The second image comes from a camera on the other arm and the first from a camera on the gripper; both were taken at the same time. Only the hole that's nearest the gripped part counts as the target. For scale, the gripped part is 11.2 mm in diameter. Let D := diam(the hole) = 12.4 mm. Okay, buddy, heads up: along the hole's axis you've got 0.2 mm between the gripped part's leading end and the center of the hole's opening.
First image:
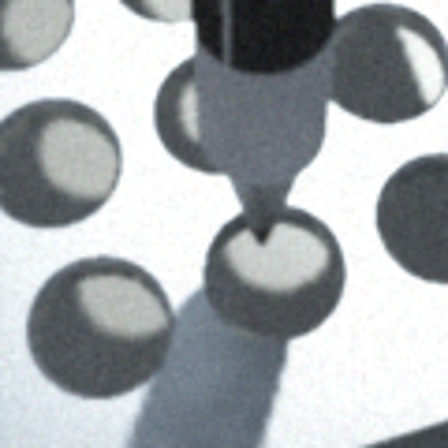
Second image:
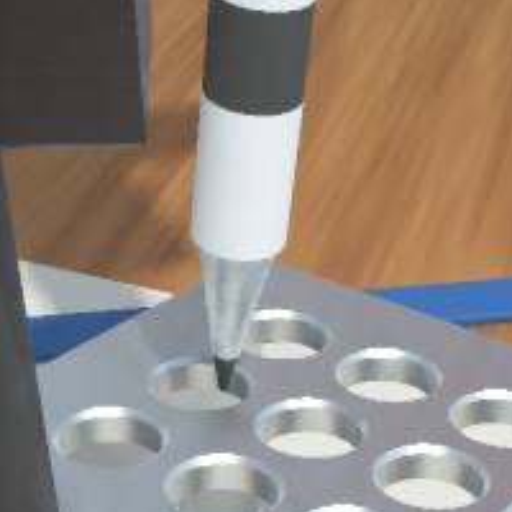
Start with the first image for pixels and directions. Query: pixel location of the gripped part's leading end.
x=261, y=240
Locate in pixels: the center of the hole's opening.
x=275, y=270
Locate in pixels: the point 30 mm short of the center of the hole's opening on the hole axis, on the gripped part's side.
x=277, y=157
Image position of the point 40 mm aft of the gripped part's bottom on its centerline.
x=263, y=11
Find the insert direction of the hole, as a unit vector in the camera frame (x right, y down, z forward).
[-0.01, 0.43, 0.90]
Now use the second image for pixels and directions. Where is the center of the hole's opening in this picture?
x=200, y=382
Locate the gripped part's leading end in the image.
x=222, y=387
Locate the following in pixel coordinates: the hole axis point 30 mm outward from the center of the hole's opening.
x=203, y=155
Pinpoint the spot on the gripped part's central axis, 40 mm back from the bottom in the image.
x=253, y=91
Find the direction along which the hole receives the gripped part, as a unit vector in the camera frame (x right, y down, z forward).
[-0.04, 0.81, 0.58]
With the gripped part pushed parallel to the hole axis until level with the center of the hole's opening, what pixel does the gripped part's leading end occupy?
x=222, y=389
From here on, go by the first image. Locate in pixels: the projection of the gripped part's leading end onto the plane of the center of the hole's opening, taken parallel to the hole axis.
x=261, y=241
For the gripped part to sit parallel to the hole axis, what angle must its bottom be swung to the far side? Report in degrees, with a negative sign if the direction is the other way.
7
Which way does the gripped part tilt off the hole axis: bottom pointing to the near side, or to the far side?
Near side
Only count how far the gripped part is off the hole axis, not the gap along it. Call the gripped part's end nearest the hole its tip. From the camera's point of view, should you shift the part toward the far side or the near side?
The near side
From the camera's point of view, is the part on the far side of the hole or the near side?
The far side
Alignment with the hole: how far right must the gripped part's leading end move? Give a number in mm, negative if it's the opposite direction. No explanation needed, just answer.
1.3
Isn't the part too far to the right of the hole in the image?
No
